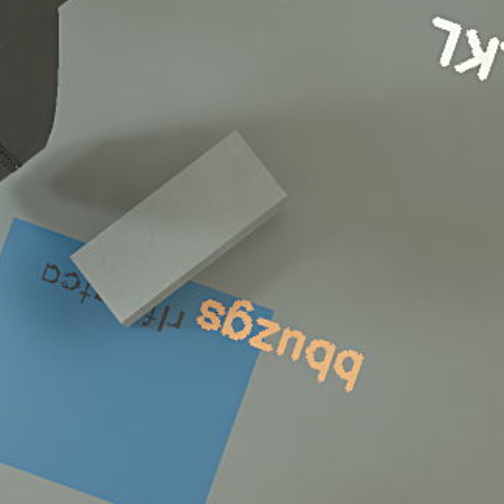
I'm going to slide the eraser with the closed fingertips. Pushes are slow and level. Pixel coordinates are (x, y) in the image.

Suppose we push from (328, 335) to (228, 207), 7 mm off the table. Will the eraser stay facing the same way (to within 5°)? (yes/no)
no

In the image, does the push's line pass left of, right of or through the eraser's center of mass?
Right of it

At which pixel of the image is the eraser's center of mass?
(180, 231)

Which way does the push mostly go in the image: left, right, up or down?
up
